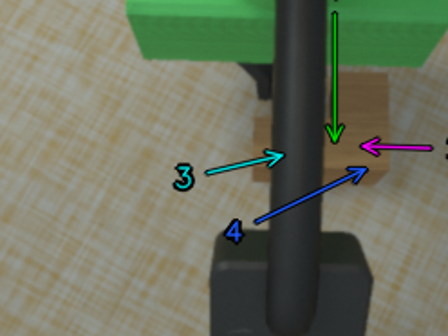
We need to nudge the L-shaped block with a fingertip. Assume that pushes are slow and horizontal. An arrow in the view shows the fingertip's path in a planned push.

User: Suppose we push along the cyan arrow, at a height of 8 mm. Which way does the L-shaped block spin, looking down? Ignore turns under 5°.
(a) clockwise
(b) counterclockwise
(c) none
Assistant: c
